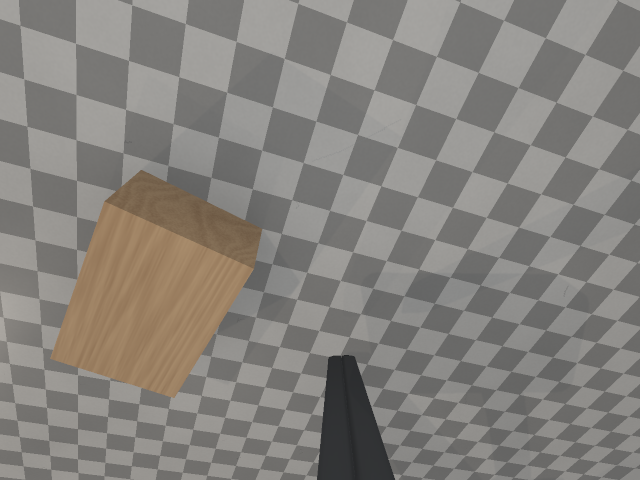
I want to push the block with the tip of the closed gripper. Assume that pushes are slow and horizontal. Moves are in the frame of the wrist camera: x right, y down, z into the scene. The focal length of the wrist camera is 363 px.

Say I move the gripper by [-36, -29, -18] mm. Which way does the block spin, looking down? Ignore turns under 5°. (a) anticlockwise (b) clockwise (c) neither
a
